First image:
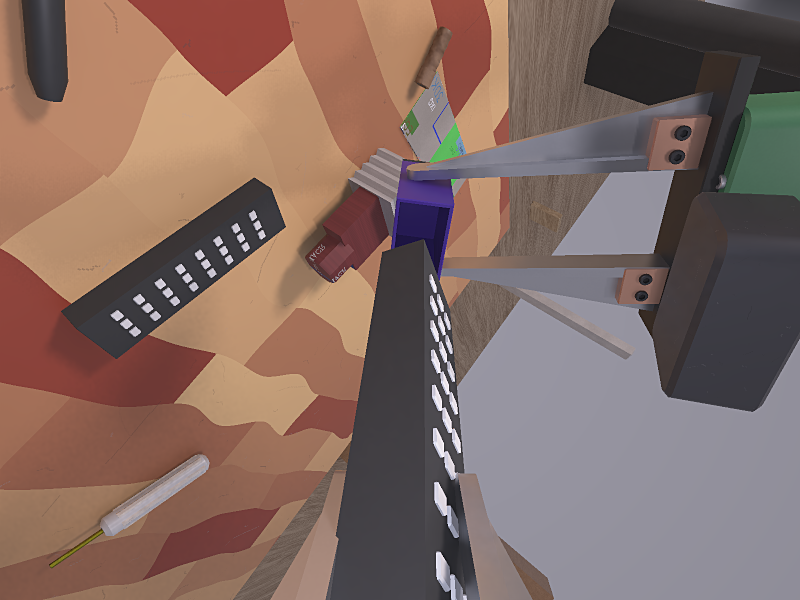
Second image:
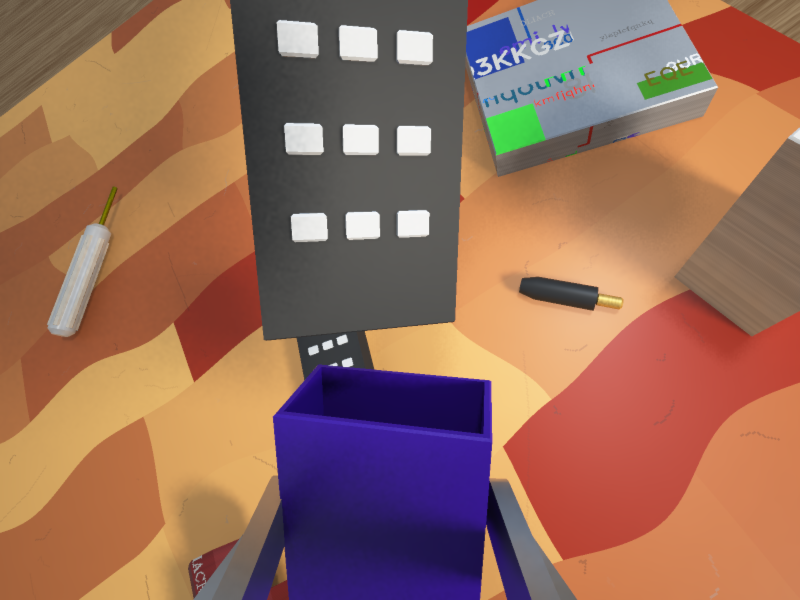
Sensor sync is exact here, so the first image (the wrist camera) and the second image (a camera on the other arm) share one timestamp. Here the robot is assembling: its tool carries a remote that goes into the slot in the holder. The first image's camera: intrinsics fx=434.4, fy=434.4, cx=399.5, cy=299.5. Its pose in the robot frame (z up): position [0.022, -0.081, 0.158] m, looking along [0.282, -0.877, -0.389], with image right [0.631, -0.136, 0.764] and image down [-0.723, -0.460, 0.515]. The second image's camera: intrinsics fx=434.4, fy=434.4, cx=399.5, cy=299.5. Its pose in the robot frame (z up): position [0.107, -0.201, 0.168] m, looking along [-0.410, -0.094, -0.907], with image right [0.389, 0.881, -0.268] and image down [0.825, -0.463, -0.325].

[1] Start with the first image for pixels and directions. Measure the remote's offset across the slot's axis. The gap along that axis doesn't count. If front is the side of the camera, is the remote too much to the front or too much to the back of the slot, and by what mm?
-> Too much to the back, 6.1 mm.

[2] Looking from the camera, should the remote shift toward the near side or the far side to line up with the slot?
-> Near side

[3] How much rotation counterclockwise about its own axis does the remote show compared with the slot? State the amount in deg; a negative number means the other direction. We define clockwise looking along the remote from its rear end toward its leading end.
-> 27

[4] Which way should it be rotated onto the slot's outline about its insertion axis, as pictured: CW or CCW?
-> CW

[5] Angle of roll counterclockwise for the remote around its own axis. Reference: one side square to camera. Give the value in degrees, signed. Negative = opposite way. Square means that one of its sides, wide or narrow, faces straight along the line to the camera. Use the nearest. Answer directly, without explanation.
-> 20

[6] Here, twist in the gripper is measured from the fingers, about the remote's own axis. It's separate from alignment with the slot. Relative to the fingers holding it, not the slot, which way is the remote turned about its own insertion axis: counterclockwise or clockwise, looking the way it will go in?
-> Counterclockwise

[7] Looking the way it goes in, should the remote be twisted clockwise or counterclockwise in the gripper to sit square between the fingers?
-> It should be twisted clockwise in the gripper.
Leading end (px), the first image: (417, 281)
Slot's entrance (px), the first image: (418, 247)
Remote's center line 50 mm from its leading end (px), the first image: (415, 381)
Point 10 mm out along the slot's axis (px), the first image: (418, 259)
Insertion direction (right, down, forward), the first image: [0.05, -0.56, 0.83]
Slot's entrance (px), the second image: (390, 395)
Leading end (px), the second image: (356, 316)
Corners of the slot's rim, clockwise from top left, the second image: (321, 366), (484, 381), (483, 434), (283, 411)
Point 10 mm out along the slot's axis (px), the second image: (390, 345)
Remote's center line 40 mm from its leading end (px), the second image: (348, 65)
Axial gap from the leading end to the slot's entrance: 15.4 mm
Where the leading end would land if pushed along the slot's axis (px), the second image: (358, 394)
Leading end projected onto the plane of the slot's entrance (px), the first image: (418, 261)

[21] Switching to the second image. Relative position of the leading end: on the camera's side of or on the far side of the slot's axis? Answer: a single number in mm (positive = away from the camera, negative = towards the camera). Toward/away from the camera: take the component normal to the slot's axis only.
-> 0.8

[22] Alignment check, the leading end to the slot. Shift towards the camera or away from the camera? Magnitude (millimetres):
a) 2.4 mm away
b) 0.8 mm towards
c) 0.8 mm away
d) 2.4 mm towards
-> b

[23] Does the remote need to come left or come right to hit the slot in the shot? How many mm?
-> Right, 6.0 mm
